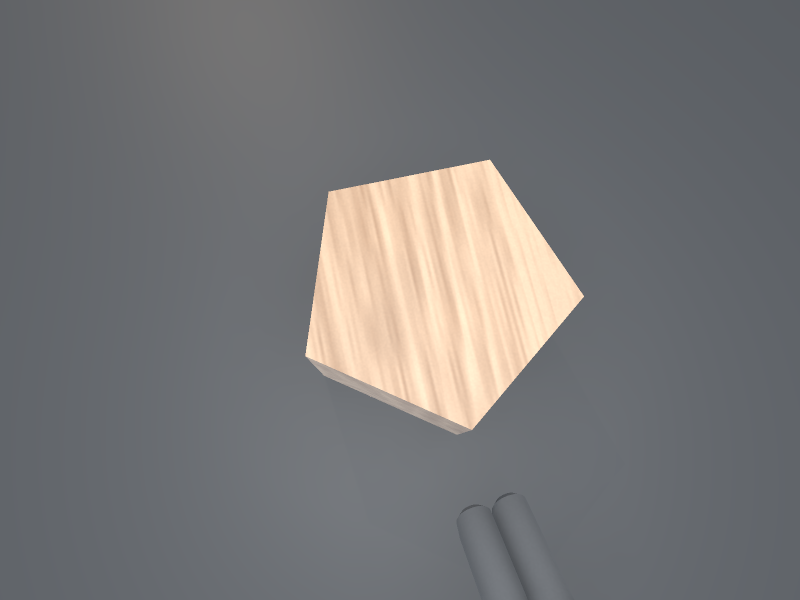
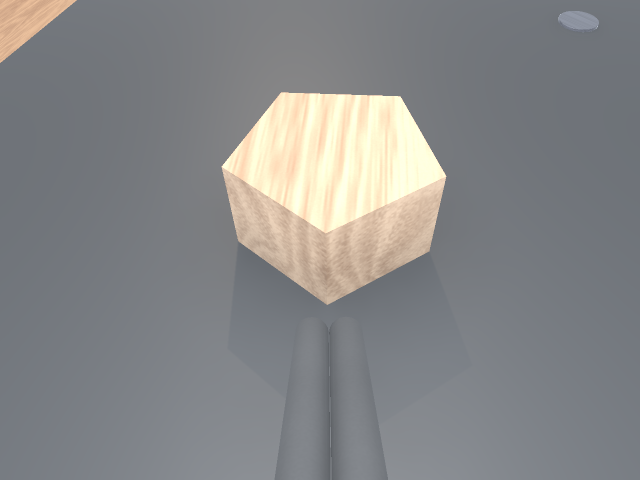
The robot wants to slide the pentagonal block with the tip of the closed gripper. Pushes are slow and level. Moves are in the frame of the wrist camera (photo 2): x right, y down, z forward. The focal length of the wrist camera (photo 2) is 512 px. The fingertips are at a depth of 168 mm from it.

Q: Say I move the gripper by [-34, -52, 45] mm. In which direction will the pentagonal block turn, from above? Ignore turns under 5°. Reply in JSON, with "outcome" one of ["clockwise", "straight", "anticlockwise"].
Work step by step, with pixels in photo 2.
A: The push goes from [329, 342] to [244, 195].
In photo 2, it goes mostly up.
The center of mass is at [334, 188]. Projected to the push's height, it's at [334, 197].
The push's line passes left of the center of mass.
Pushing up, left of the center of mass, turns it clockwise.
Answer: {"outcome": "clockwise"}

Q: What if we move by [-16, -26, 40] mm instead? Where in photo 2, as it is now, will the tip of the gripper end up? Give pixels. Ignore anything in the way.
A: [286, 258]
